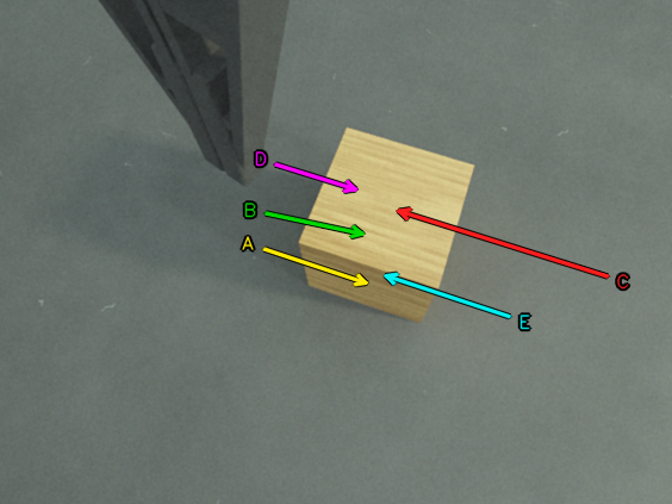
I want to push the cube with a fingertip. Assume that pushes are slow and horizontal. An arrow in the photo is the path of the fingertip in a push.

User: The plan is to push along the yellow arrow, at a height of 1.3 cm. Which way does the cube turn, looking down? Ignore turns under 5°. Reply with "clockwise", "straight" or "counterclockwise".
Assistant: counterclockwise
